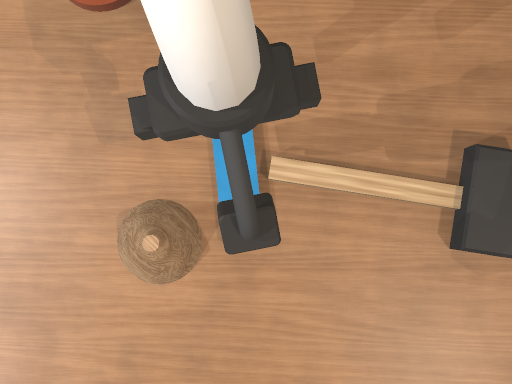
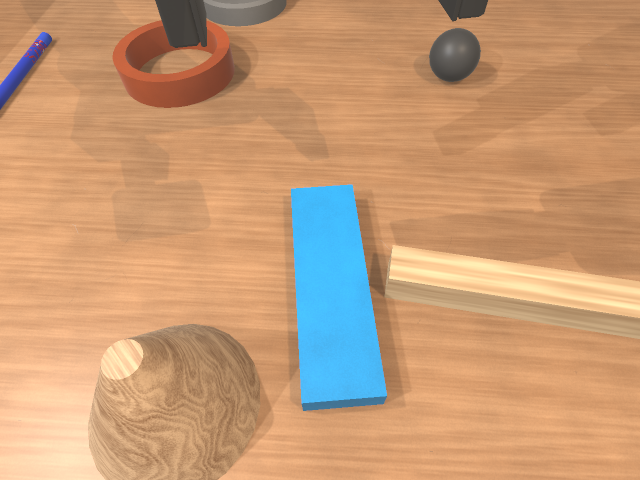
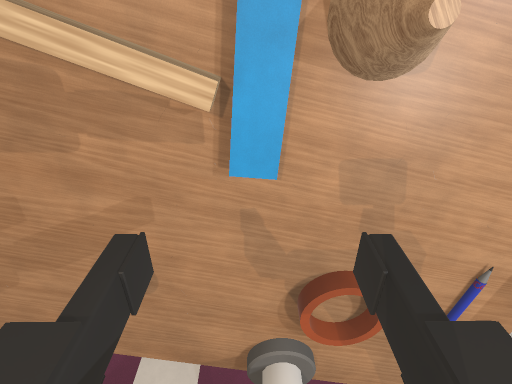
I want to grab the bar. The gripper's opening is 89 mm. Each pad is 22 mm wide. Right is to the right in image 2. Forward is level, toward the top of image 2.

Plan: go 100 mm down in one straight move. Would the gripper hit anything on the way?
No
